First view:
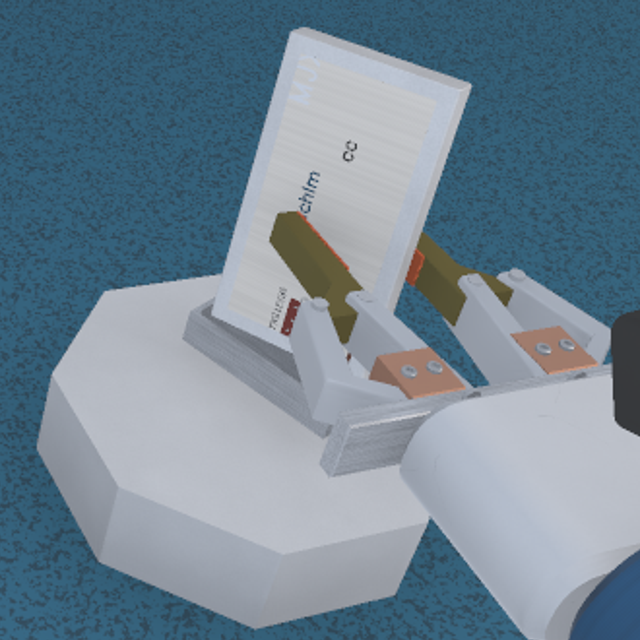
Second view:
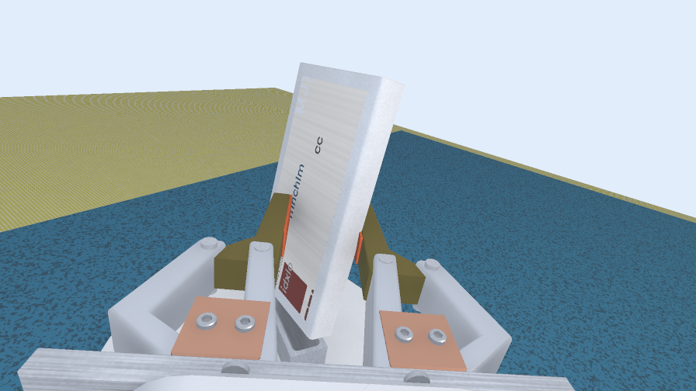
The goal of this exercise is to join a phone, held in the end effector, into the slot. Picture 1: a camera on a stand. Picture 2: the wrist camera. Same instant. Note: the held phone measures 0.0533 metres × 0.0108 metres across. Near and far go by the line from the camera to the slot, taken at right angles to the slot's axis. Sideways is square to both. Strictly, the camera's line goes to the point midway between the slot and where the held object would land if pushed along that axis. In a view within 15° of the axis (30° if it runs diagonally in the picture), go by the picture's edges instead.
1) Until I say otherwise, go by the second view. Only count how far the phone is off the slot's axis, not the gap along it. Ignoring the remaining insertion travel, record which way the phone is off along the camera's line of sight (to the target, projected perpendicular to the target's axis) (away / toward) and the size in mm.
Toward, 5 mm
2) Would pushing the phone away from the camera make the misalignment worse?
No
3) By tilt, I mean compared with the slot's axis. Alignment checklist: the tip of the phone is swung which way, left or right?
left
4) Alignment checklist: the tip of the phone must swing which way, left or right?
right
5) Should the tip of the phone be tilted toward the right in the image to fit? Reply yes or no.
yes
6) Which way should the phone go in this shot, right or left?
It should go left.
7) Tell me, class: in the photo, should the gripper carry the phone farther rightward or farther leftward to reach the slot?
It should carry it farther leftward.
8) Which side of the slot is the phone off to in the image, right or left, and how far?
Right, 1 mm
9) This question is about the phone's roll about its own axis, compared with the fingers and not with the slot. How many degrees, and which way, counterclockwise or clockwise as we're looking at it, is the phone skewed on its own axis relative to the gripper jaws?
32.0 degrees counterclockwise
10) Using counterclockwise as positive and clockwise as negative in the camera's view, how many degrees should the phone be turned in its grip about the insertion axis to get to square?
-32.0°
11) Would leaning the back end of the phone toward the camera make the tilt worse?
No
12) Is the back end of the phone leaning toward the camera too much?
No
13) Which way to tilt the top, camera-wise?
Toward the camera.
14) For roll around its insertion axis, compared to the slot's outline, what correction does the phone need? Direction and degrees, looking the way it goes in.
Clockwise 8.2°
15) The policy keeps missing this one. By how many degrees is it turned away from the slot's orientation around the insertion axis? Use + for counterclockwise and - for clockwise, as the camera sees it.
8.2°
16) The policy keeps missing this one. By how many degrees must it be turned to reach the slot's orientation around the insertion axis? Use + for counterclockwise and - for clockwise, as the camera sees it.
-8.2°
